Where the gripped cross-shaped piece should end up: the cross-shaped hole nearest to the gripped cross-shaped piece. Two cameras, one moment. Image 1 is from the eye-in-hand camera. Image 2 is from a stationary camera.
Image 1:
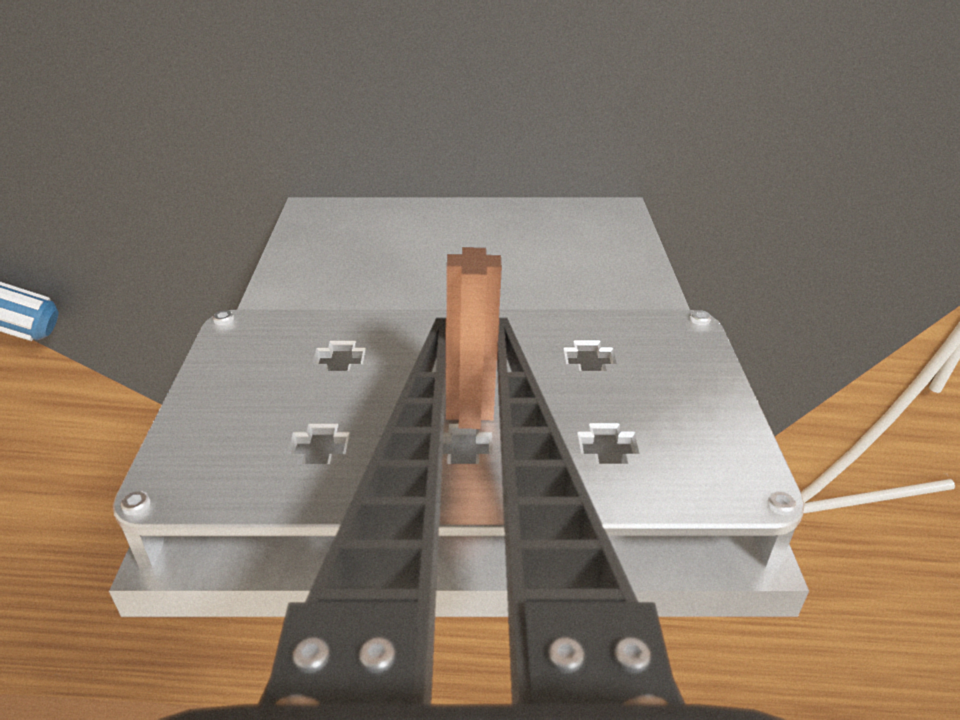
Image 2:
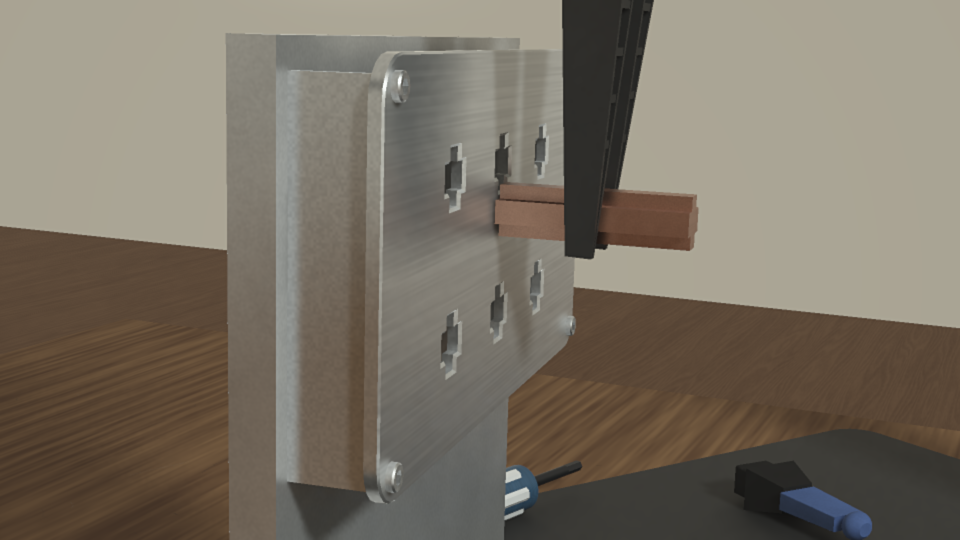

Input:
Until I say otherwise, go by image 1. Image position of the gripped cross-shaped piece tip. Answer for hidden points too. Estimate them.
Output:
(469, 412)
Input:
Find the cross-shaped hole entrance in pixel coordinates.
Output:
(463, 443)
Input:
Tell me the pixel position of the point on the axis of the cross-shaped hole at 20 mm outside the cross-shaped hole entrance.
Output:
(462, 373)
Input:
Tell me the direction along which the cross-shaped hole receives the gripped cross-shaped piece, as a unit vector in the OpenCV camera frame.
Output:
[0.00, 0.80, 0.60]
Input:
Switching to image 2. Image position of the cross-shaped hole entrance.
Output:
(503, 163)
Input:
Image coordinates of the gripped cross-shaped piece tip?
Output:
(503, 208)
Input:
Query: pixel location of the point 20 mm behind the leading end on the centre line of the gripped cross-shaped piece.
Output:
(593, 215)
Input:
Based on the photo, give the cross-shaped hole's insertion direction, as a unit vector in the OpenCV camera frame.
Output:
[-0.96, -0.08, 0.28]
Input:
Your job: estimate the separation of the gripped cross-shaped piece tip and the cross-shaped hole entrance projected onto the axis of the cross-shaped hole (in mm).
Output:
0.6
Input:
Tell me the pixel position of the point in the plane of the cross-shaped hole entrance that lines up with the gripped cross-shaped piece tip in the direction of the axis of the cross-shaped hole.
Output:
(500, 208)
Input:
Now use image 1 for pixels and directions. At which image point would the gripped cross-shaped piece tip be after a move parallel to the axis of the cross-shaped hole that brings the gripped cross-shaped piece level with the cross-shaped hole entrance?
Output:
(469, 414)
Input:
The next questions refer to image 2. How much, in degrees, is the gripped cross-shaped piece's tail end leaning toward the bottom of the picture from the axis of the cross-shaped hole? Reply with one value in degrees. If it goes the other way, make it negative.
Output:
0
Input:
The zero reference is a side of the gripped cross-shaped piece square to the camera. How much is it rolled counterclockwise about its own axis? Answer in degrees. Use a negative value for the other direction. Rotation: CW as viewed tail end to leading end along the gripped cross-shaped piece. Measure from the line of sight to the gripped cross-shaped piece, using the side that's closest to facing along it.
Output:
8
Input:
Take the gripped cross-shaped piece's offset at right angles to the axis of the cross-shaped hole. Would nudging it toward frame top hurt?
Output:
No
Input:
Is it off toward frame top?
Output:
No
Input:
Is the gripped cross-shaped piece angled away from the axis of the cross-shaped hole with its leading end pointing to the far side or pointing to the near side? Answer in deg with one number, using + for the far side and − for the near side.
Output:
1
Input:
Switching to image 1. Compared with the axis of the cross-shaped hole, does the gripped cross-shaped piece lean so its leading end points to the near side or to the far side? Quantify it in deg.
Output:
0°
